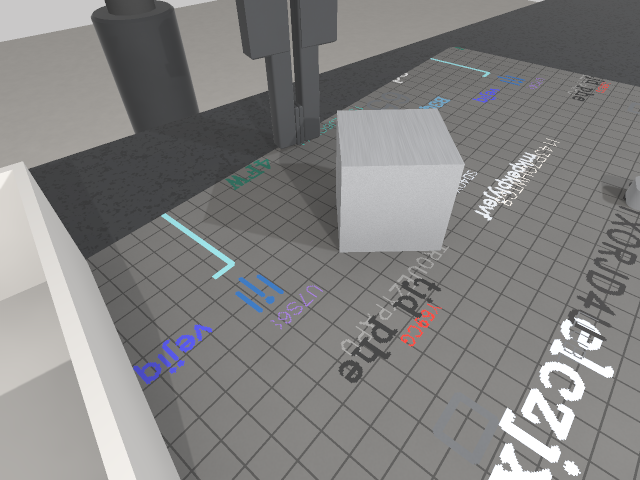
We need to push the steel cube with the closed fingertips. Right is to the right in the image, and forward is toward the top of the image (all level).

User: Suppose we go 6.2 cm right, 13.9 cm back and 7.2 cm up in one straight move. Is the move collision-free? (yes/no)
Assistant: no
